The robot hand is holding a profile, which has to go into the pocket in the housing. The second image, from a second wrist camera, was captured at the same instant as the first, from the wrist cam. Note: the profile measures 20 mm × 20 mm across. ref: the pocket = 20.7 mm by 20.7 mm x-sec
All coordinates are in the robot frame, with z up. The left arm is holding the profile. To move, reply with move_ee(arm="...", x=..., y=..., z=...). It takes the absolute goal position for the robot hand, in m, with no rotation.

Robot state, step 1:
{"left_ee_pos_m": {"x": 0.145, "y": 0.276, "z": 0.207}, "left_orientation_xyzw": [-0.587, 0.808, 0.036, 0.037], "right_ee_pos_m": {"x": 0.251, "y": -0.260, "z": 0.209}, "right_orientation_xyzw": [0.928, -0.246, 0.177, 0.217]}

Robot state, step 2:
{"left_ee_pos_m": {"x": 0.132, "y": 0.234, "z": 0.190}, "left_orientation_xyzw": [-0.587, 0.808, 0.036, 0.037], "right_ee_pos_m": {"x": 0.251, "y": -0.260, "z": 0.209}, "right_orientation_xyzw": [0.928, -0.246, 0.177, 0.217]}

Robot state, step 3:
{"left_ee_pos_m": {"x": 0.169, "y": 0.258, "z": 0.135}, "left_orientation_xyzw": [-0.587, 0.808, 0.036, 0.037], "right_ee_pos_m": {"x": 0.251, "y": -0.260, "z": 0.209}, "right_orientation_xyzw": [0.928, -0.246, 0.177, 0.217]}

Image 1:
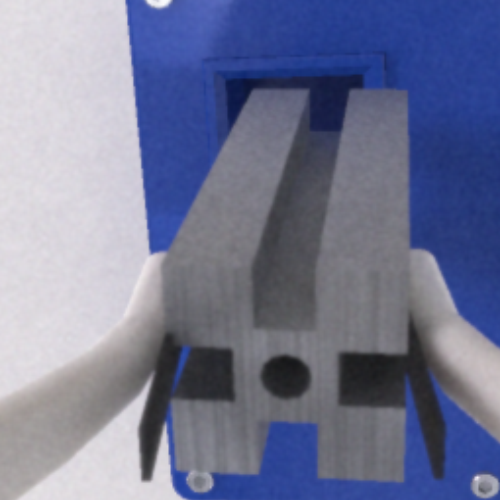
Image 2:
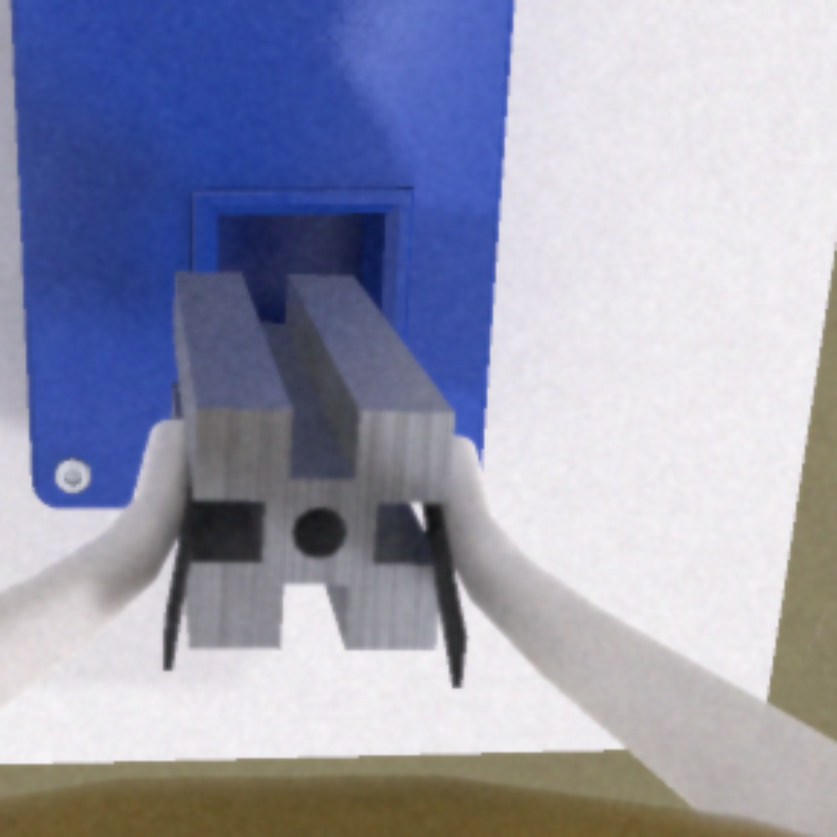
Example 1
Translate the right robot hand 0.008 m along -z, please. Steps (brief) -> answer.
Now at {"x": 0.251, "y": -0.260, "z": 0.209}
Move by {"x": 0.000, "y": 0.000, "z": -0.008}
x: 0.251 + 0.000 = 0.251
y: -0.260 + 0.000 = -0.260
z: 0.209 - 0.008 = 0.201
Answer: move_ee(arm="right", x=0.251, y=-0.260, z=0.201)

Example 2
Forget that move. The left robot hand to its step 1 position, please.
move_ee(arm="left", x=0.145, y=0.276, z=0.207)
